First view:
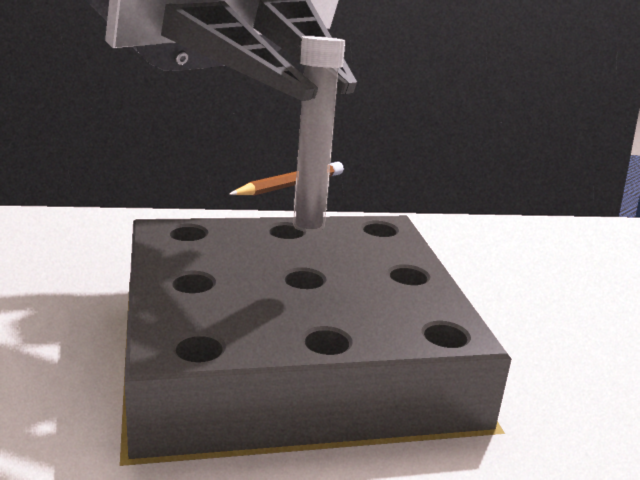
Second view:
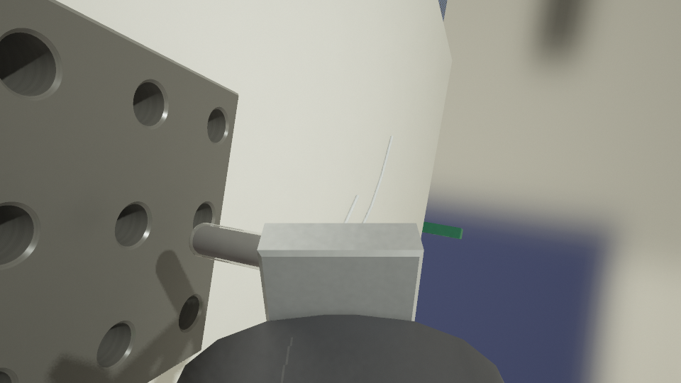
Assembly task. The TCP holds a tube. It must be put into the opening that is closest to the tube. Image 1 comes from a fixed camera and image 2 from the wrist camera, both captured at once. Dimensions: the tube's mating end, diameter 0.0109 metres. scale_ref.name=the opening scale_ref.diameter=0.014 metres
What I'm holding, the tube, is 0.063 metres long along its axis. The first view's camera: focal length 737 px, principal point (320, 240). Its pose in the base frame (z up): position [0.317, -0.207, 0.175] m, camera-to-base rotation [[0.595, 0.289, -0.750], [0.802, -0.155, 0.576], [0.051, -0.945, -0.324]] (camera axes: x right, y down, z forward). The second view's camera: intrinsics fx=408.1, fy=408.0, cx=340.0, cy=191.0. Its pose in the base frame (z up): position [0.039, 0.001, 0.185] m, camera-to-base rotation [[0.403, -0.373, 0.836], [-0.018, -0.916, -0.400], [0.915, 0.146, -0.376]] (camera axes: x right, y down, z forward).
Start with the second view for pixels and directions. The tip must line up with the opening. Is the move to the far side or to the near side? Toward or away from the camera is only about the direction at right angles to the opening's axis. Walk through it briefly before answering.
The second view: tip at (200, 239), opening at (134, 225)
The first view: tip at (308, 227), opening at (304, 278)
Let g be the gap along the axis, d the offset away from the second view's camera, and s the offset downward in the second view
s ≈ -0.1 mm
In the second view it looks 19.3 mm out along the axis: 0.76 g + 0.65 d = 19.3
In the first view it looks 17.3 mm out along the axis: 0.87 g - 0.49 d - 0.01 s = 17.3
Solving: g = 22.1 mm, d = 3.9 mm
Answer: Near side

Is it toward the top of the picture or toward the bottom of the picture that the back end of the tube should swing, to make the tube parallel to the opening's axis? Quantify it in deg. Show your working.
Tip at (200, 239)
20 mm back along its center line: (252, 249)
If it were straight, that would be at (256, 250)
The difference has a component of 0.2 px toward the top of the picture
At about 3.35 px/mm, that's 0.2 / 3.35 = 0.1 mm
Its back end leans asin(0.1 / 20) = 0° that way
Answer: 0 deg

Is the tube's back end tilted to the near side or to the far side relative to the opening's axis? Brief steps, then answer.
If it were straight, the tube would be seen about 58° from end-on
It's seen about 50° from end-on
Its back end leans 58 - 50 = 8° to the near side, so its tip points to the far side
Answer: Near side
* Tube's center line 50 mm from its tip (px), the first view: (320, 79)
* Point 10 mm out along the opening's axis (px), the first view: (306, 253)
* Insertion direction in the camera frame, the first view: [-0.08, 0.90, 0.44]
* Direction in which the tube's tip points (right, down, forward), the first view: [-0.08, 0.95, 0.32]
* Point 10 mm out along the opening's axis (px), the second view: (160, 231)
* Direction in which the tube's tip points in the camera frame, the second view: [-0.92, -0.12, 0.38]
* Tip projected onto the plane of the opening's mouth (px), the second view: (142, 227)
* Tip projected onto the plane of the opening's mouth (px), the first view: (304, 283)
